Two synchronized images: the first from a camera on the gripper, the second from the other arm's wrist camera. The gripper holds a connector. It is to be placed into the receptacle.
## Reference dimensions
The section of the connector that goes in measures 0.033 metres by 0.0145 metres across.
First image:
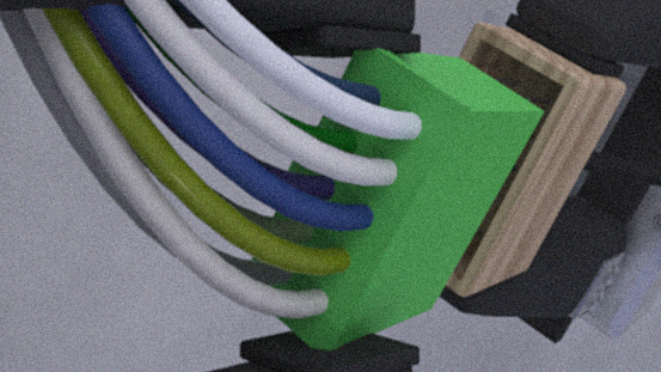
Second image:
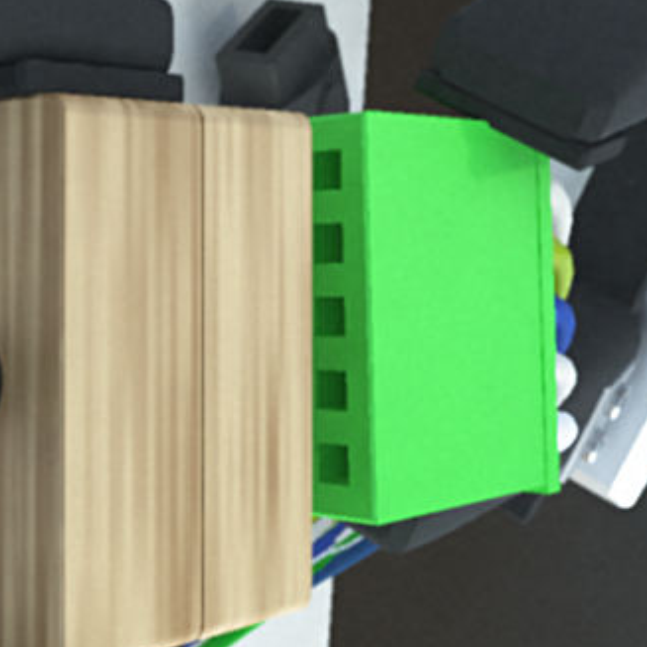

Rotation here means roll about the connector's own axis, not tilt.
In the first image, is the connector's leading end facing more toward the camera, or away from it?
away

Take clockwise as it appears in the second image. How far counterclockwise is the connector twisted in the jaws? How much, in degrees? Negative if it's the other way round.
31

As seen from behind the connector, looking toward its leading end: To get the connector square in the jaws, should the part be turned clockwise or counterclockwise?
counterclockwise
